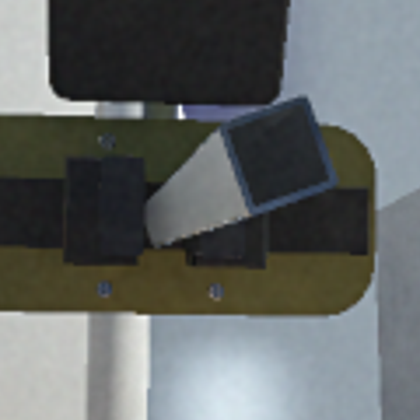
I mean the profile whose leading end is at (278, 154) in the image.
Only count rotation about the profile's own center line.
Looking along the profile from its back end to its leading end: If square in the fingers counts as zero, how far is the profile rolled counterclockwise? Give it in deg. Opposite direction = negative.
-21
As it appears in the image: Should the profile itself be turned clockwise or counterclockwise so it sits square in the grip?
Clockwise
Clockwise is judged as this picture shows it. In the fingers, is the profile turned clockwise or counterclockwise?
Counterclockwise
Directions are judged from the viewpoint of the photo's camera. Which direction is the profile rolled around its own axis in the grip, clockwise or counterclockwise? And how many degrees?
Counterclockwise, 21 degrees
